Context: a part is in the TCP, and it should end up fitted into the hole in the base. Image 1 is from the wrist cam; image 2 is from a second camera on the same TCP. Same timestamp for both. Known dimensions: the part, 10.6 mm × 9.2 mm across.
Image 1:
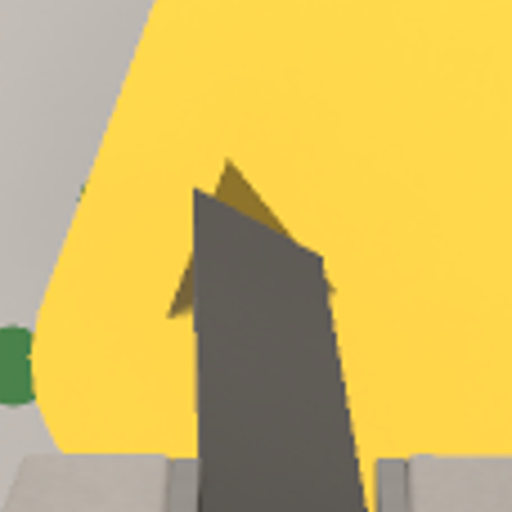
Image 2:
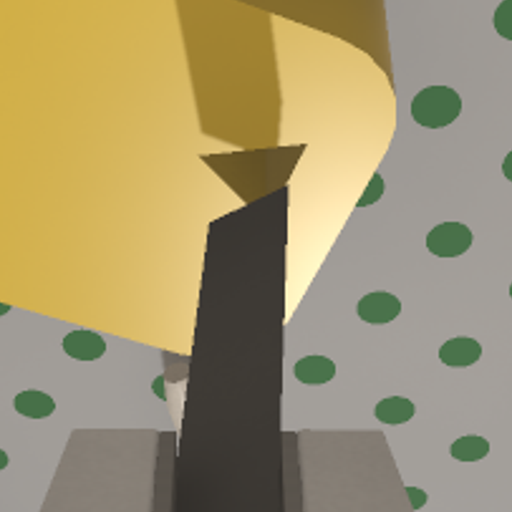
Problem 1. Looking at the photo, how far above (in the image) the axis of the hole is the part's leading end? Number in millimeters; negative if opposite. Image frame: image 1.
+1
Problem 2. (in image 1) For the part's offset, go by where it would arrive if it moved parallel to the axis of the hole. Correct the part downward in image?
Yes
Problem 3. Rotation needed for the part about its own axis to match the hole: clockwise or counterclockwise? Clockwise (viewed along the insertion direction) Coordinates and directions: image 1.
Clockwise
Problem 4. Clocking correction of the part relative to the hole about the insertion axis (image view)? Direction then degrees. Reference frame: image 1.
CW 21.0 deg
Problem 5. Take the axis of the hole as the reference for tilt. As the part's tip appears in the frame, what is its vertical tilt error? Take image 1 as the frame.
Tip tilted up
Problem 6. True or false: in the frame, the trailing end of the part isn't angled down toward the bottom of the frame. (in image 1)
False
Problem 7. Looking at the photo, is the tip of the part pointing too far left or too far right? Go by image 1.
It's pointing too far left.
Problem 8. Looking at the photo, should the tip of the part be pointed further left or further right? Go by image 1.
It should be pointed further right.
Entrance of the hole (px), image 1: (244, 257)
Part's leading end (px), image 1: (236, 255)
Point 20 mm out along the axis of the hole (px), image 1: (243, 305)
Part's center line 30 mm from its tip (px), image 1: (250, 428)
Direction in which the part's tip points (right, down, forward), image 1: [-0.08, -0.39, 0.92]
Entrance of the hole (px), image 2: (257, 175)
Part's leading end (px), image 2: (261, 223)
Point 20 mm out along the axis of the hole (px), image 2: (256, 285)
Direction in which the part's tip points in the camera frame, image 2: [0.03, -0.57, 0.82]
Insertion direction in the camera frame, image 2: [0.00, -0.71, 0.70]
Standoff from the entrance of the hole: 8 mm
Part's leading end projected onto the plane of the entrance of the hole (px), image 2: (261, 184)
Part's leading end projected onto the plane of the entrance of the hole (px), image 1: (237, 239)
